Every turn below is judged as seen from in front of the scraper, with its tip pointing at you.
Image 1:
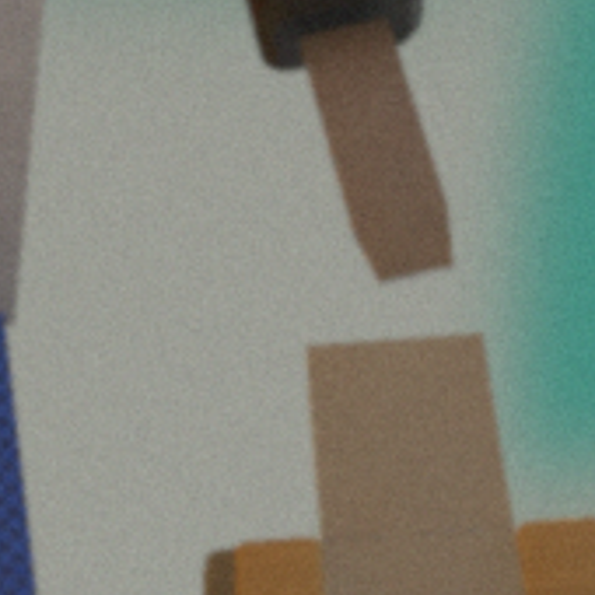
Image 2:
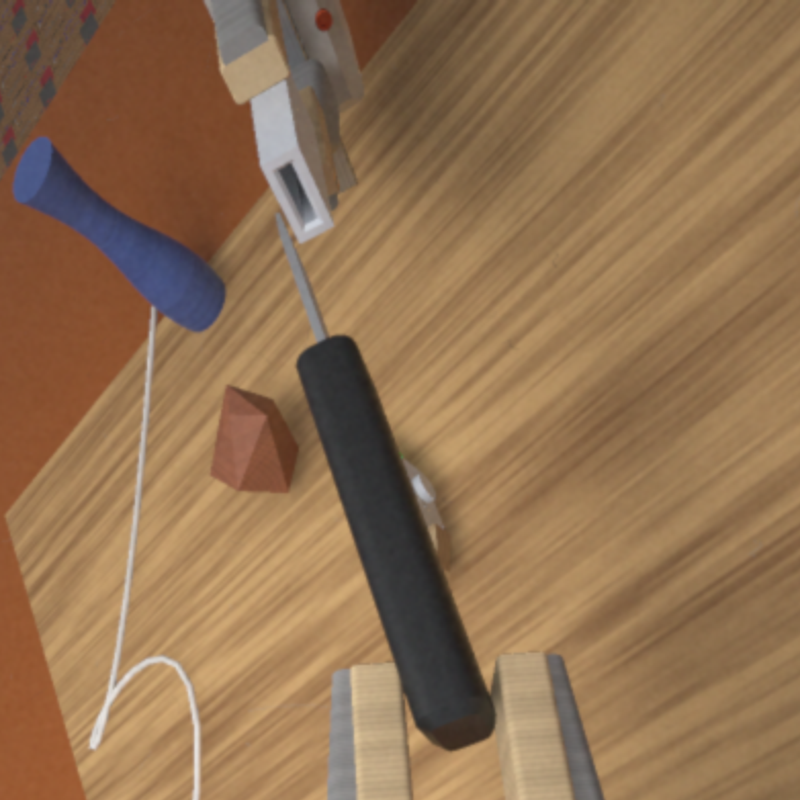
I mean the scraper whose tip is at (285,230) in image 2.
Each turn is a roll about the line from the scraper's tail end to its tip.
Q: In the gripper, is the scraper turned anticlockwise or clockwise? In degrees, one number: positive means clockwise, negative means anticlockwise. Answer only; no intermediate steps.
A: 15
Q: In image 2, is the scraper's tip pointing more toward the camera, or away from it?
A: Away
